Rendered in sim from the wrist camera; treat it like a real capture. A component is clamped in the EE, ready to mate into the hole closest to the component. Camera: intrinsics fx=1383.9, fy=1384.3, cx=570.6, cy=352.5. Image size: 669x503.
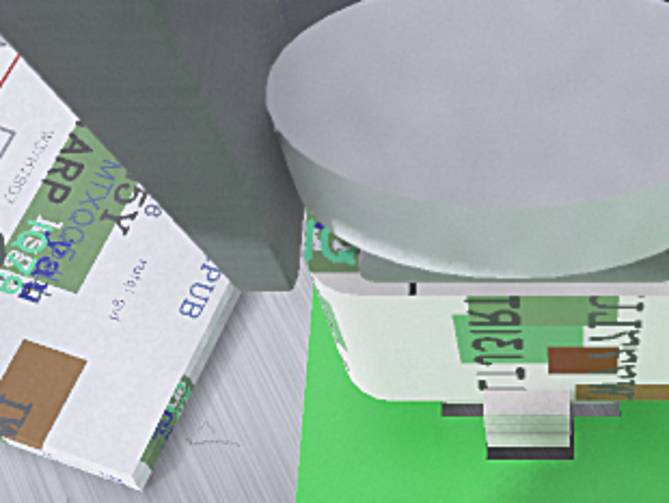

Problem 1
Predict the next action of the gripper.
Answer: It's lined up and straight, so push it straight in.
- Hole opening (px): (530, 376)
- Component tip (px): (530, 368)
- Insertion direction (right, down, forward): [0.00, 0.40, 0.92]
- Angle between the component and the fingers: 0°
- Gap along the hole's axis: 2.4 mm
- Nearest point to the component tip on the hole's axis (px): (530, 368)
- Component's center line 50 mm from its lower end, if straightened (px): (512, 114)
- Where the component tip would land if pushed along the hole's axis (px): (530, 376)
